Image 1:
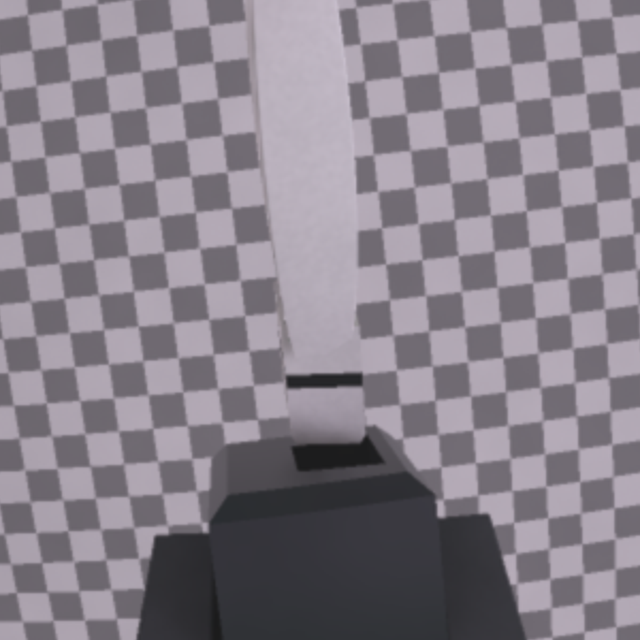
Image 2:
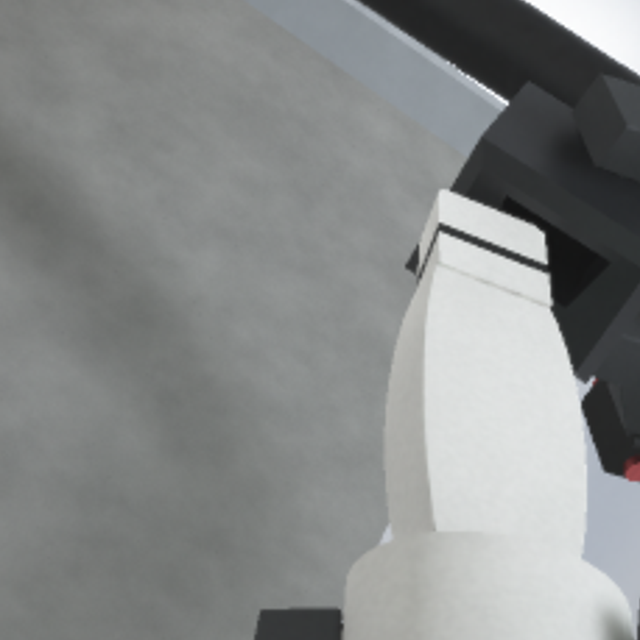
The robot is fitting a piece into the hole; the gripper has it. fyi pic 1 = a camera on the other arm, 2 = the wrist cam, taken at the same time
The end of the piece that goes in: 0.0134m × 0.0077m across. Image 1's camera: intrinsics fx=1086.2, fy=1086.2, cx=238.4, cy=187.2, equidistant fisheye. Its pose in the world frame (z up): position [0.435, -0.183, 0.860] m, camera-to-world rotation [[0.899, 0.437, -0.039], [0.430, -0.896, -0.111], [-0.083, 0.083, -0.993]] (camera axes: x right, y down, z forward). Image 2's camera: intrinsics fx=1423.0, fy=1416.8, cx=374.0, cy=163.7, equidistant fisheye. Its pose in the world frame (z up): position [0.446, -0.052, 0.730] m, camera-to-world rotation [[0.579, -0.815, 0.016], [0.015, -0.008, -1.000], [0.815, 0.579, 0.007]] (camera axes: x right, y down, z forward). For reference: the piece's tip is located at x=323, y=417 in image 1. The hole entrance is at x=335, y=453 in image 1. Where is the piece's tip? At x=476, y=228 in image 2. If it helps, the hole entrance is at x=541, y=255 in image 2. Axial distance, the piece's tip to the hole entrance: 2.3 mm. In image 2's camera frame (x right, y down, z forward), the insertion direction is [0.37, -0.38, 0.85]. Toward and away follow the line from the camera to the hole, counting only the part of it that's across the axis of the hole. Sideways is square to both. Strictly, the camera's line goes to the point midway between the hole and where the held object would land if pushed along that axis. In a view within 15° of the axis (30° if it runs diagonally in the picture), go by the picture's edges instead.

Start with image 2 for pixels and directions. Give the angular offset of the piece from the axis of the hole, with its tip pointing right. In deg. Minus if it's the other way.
-22.0
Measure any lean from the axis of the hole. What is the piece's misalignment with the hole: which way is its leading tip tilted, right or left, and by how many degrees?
Left, 22.0 degrees
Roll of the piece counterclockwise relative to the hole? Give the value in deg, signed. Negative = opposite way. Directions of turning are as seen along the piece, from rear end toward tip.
-1.0
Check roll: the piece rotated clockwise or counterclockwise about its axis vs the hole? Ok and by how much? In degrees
1.0 degrees clockwise
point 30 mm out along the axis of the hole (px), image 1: x=301, y=164
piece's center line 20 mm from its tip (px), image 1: x=310, y=253
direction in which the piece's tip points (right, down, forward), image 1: [0.10, 0.93, 0.36]
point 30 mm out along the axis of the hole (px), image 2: x=457, y=388
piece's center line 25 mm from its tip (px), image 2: x=482, y=373
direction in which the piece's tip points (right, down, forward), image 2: [0.03, -0.55, 0.83]
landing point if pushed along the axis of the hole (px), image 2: x=482, y=220
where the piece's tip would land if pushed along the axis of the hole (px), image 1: x=325, y=437
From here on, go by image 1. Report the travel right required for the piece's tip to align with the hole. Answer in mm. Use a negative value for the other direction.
+0.8
